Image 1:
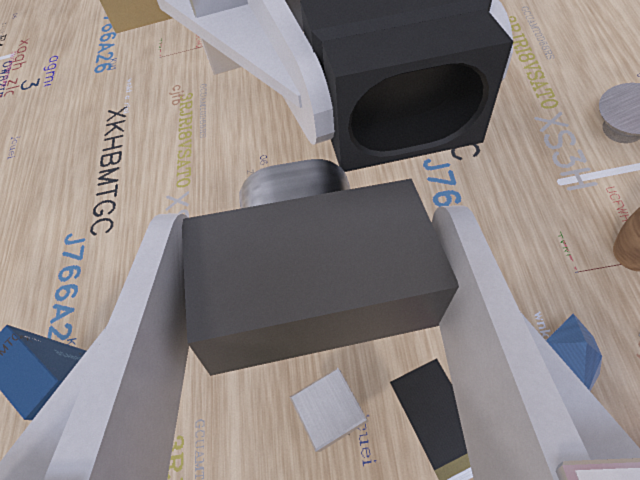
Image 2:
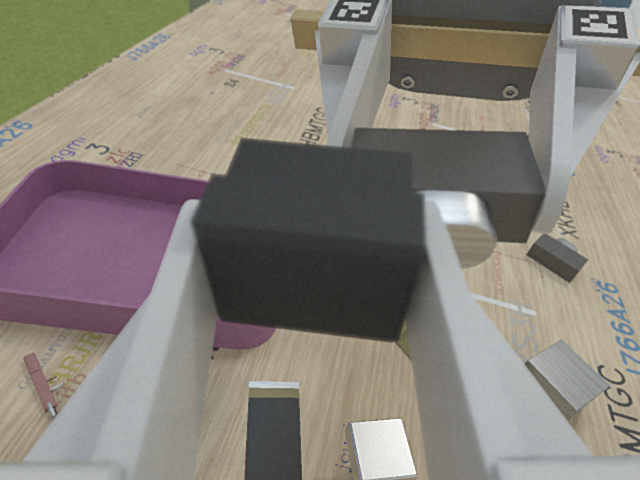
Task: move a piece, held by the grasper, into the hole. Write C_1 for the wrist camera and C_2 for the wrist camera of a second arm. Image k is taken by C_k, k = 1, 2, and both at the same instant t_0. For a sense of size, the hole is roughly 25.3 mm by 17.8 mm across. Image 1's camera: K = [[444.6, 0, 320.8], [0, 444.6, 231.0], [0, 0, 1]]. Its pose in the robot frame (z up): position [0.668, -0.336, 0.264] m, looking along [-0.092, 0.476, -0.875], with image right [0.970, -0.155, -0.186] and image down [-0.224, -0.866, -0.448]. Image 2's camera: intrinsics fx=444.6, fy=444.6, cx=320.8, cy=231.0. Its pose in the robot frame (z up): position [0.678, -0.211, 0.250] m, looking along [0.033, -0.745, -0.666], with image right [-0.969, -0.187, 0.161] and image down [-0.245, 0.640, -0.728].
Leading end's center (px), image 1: (293, 186)
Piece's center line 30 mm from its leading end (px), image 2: (434, 159)
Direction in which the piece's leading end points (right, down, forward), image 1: [-0.22, -0.80, 0.56]
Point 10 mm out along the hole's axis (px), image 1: (437, 151)
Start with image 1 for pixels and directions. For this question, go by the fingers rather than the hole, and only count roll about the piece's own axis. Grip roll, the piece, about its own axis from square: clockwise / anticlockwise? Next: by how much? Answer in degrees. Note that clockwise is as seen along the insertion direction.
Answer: Anticlockwise, 0.5°
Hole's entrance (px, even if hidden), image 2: (324, 193)
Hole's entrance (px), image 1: (418, 114)
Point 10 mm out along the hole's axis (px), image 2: (330, 161)
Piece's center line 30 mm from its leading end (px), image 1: (325, 321)
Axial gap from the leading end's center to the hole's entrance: 0 mm
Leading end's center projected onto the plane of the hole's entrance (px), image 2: (442, 247)
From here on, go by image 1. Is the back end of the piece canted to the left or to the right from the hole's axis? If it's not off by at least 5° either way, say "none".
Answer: none
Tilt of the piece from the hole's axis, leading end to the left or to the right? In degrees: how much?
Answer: Left, 0.2°
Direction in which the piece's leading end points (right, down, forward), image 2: [-0.12, 0.72, -0.68]
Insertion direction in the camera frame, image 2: [-0.13, 0.73, -0.67]
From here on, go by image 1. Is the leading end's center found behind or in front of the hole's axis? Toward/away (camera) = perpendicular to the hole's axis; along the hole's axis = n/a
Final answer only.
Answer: Behind
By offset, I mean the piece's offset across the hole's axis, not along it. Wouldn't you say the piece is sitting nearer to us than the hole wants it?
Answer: No
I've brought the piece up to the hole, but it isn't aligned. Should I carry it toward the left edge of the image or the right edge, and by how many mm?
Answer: The right edge, 27 mm
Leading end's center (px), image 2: (442, 247)
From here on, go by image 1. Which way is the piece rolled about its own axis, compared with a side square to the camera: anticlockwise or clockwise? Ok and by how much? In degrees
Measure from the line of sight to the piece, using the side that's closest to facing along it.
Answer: Clockwise, 5.4°
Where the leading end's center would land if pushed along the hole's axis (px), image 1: (292, 185)
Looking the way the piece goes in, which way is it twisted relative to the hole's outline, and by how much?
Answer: Clockwise, 4.0°
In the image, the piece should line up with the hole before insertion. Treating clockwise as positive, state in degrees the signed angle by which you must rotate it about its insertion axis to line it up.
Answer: -4.0°
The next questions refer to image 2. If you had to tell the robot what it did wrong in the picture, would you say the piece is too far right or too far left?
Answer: I'd say it's too far right.
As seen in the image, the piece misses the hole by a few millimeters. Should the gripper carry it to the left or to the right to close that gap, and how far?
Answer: To the left, 24 mm
